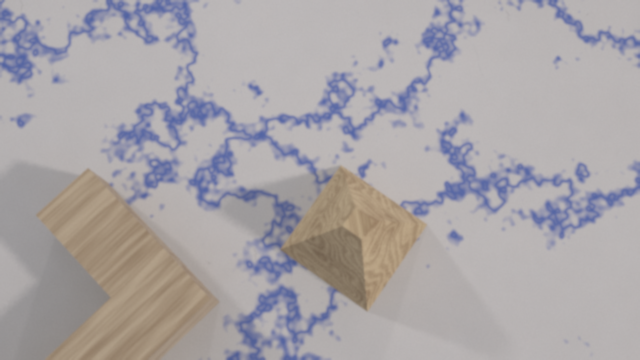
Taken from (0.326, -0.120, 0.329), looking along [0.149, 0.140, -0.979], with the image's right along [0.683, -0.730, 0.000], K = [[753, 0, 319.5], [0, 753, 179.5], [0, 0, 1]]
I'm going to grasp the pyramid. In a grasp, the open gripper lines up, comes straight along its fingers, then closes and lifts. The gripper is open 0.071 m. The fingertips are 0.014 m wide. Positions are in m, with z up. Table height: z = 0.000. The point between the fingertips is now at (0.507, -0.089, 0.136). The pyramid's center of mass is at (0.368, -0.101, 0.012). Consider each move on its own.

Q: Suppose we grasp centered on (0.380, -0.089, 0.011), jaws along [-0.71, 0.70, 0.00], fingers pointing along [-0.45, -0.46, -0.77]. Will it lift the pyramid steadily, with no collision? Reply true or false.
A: false

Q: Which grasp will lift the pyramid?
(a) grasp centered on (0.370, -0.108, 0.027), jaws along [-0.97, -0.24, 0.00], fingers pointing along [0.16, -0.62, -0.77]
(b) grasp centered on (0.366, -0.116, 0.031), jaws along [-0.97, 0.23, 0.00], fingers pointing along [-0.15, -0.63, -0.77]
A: (a)

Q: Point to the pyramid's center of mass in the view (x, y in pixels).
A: (355, 233)

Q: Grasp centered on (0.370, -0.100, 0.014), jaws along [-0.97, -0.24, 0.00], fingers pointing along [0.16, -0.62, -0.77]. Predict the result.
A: It's held firmly, and lifts cleanly.

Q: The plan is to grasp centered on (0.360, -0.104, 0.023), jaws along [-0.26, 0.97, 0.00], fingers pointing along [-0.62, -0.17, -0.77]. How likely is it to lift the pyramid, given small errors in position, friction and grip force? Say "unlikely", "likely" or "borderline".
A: likely

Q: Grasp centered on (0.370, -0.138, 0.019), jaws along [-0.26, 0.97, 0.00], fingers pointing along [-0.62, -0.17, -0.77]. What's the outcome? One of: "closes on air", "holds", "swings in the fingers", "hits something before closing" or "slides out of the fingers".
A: hits something before closing

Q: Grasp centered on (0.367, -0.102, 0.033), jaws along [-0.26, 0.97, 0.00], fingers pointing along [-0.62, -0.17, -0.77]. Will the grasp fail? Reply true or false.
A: false

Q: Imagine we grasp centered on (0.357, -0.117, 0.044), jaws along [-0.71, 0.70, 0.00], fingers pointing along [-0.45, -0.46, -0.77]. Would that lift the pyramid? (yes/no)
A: no

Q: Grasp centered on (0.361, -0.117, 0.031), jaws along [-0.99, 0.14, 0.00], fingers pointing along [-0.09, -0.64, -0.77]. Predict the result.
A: It slips out of the fingers as they lift.
